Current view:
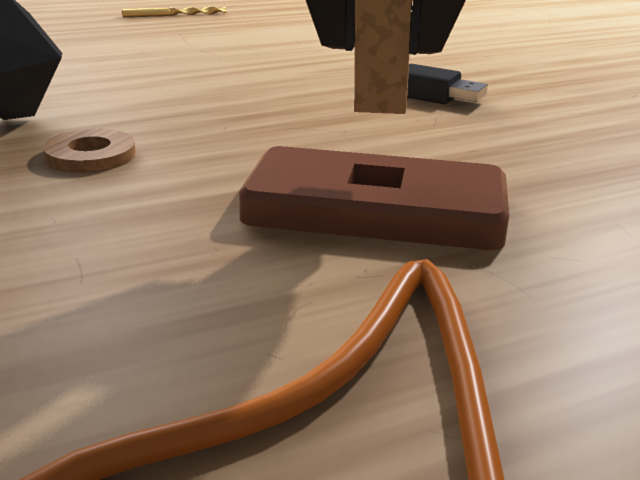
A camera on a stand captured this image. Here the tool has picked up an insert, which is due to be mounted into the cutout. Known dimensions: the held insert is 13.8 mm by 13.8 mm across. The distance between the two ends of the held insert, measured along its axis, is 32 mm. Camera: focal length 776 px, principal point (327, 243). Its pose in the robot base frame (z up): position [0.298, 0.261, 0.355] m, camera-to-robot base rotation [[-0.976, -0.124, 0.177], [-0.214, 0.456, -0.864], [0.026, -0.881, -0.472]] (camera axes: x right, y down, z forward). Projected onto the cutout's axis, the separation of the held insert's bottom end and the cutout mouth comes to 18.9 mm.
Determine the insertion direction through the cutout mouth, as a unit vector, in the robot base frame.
[0.00, 0.00, -1.00]
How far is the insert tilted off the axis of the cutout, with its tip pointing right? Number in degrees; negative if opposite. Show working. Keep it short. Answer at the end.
Tip at (381, 102)
20 mm back along its center line: (383, 31)
If it were straight, that would be at (385, 28)
The difference has a component of 2.1 px left
At about 3.81 px/mm, that's 2.1 / 3.81 = 0.6 mm
Its rear end leans asin(0.6 / 20) = 2° that way, so its tip points right
=> 2
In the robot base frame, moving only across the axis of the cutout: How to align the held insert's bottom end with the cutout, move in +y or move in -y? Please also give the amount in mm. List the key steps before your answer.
Move right ≈ -0.1 mm, along [-0.99, -0.14, 0.00]
Move away from the camera ≈ -7.2 mm, along [0.14, -0.99, 0.00]
y: -0.1 × -0.14 + -7.2 × -0.99 = 7.1 mm
=> +y, 7.1 mm
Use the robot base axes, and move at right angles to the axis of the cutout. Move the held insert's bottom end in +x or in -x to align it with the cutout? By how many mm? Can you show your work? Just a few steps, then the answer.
Move right ≈ -0.1 mm, along [-0.99, -0.14, 0.00]
Move away from the camera ≈ -7.2 mm, along [0.14, -0.99, 0.00]
x: -0.1 × -0.99 + -7.2 × 0.14 = -0.9 mm
=> -x, 0.9 mm
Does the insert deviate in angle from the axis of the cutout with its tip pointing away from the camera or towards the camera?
away
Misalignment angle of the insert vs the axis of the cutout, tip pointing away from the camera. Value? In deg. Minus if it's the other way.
7
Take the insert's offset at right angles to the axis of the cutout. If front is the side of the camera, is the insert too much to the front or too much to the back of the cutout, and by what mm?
Too much to the back, 7.2 mm.
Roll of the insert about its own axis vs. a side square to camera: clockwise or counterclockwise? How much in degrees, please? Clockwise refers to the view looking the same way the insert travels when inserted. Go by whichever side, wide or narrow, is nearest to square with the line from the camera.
clockwise, 3°
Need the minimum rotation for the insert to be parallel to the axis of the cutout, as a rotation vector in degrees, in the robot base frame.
[7, -1, 0]
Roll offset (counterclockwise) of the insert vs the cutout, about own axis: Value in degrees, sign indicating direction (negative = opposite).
3
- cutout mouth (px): (376, 175)
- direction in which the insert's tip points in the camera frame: [0.01, 0.82, 0.58]
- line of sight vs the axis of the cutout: 67°
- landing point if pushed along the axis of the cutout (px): (377, 165)
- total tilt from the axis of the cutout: 7°
